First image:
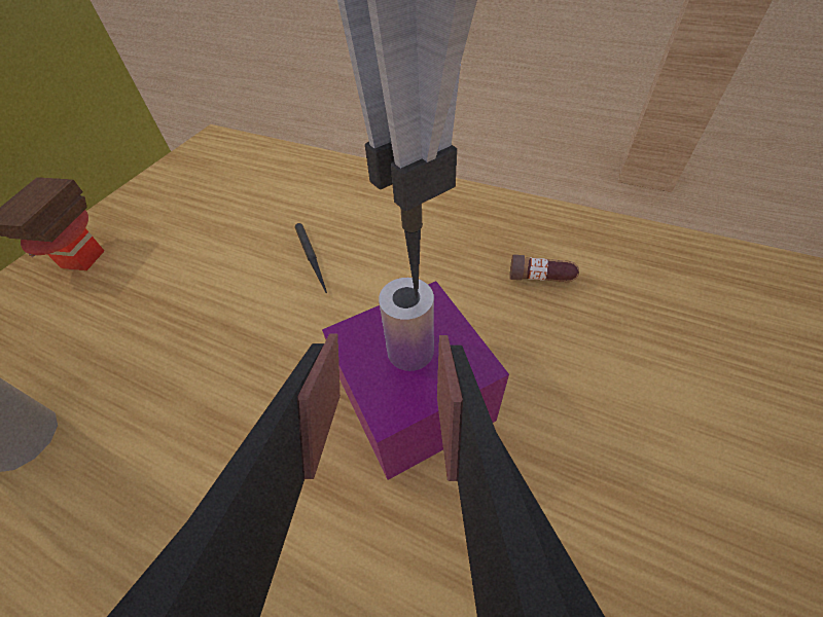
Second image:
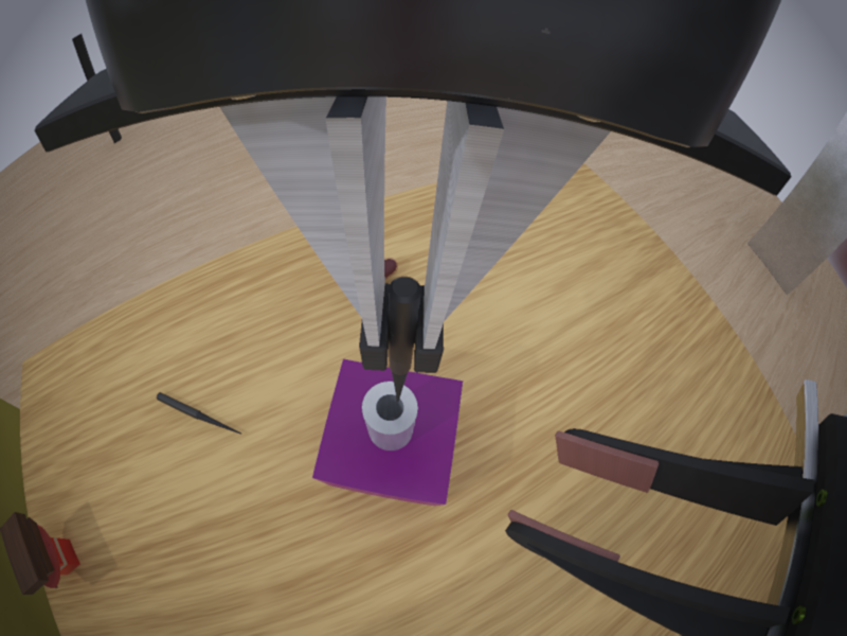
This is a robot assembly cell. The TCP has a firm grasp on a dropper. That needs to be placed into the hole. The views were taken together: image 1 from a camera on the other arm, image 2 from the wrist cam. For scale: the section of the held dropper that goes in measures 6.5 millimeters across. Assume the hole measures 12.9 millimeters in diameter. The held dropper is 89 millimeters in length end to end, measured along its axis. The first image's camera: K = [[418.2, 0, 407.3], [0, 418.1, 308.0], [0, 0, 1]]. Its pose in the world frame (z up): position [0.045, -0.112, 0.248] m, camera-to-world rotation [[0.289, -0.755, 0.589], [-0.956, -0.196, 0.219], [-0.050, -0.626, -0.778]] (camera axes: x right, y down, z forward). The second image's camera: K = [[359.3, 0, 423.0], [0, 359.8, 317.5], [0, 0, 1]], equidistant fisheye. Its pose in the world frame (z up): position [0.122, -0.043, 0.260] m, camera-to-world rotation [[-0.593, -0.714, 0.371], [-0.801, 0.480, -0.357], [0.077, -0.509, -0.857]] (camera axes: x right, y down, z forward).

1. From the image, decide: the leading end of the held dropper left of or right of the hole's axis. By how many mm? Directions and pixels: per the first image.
right, 4.8 mm
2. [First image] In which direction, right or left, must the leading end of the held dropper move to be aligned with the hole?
left
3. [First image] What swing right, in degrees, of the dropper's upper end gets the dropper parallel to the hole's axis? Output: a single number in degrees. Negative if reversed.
0
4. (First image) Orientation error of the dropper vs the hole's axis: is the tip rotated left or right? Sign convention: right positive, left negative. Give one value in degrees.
0
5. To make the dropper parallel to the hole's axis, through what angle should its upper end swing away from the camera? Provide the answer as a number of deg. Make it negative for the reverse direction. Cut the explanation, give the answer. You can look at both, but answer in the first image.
1
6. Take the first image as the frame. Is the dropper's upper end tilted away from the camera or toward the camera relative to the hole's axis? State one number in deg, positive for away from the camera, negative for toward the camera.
-1
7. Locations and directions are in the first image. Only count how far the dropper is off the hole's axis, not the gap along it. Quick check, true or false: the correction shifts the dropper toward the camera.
False
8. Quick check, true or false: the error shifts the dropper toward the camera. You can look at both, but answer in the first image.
True
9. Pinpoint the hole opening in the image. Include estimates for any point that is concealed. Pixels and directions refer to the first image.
(406, 297)
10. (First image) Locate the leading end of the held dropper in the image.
(416, 297)
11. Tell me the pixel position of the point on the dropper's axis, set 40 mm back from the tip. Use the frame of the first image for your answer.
(412, 230)
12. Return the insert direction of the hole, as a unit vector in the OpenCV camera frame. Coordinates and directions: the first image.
[0.05, 0.63, 0.78]
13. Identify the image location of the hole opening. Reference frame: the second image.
(389, 407)
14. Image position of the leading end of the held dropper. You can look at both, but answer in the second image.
(398, 400)
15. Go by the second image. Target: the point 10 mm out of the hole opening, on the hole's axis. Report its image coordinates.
(389, 400)
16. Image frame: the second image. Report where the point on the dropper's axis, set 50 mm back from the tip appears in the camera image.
(400, 356)
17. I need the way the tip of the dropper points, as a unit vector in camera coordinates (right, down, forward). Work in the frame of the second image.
[-0.08, 0.50, 0.86]
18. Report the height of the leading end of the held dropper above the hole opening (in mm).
0.8 mm
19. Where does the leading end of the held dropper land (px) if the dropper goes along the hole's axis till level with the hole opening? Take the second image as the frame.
(398, 400)
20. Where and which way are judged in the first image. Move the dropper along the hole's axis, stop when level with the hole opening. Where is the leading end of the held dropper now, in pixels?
(416, 298)
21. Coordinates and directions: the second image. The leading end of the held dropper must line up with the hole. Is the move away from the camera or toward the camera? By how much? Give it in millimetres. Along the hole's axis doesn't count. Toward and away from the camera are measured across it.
toward, 3.2 mm
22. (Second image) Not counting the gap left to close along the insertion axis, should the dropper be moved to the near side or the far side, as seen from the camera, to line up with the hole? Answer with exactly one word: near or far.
near
